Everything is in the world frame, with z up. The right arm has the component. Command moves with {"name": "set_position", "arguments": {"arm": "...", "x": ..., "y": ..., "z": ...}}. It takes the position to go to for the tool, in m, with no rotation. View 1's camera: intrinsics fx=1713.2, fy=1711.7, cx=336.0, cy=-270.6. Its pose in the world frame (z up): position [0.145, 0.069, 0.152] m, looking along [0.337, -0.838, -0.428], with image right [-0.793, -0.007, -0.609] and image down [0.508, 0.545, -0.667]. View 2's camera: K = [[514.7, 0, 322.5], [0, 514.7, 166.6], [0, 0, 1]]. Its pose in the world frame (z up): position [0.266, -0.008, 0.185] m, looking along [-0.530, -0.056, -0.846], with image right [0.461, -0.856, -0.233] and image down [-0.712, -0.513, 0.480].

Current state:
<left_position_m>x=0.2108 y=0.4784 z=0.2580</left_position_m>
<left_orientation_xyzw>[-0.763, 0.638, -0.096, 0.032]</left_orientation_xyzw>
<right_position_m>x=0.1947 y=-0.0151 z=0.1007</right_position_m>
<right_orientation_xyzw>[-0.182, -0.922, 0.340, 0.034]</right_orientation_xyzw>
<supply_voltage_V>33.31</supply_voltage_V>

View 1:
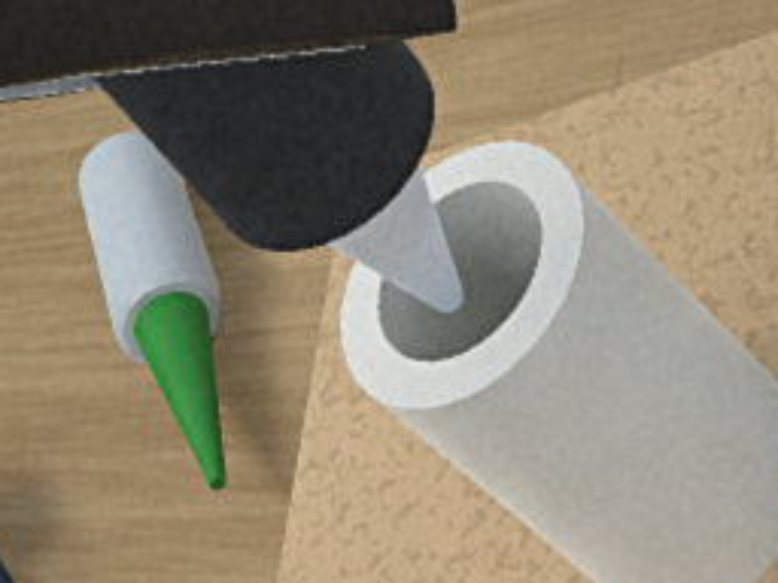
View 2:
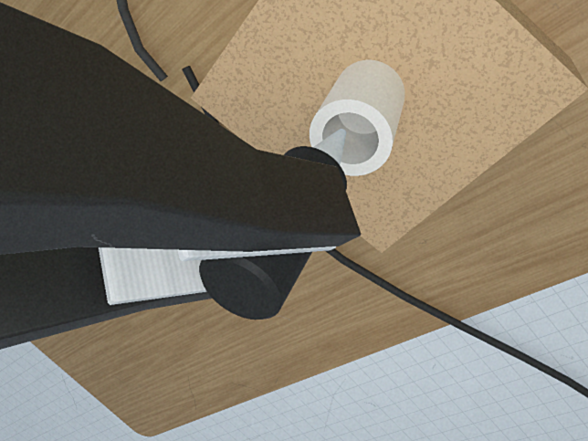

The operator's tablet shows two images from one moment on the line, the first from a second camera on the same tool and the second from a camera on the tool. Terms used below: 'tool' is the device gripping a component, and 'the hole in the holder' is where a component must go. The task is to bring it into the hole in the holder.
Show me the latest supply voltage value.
33.31 V
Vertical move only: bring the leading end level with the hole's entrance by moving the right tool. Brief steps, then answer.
Now at x=0.1947 y=-0.0151 z=0.1007
Move by x=0.0000 y=0.0000 z=-0.0004
x: 0.1947 + 0.0000 = 0.1947
y: -0.0151 + 0.0000 = -0.0151
z: 0.1007 - 0.0004 = 0.1003
Final answer: {"name": "set_position", "arguments": {"arm": "right", "x": 0.1947, "y": -0.0151, "z": 0.1003}}
